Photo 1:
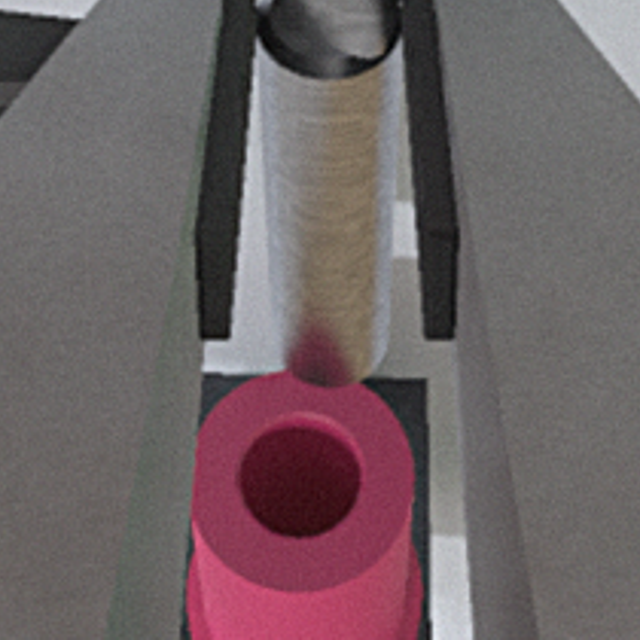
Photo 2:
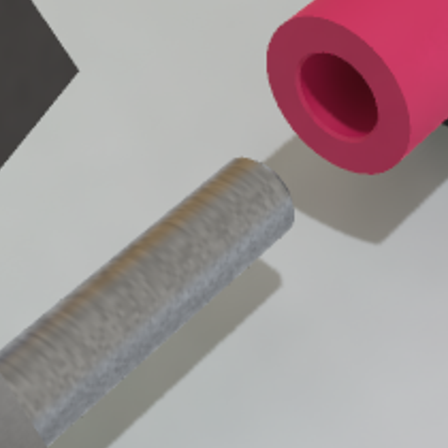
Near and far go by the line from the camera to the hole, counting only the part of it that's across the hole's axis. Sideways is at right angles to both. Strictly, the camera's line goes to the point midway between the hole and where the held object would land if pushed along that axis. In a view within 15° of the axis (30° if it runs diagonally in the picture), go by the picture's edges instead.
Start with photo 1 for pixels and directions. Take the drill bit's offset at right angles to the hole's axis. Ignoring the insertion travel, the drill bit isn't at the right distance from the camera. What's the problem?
It's too far from the camera.

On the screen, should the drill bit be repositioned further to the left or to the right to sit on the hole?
It should be repositioned further to the left.
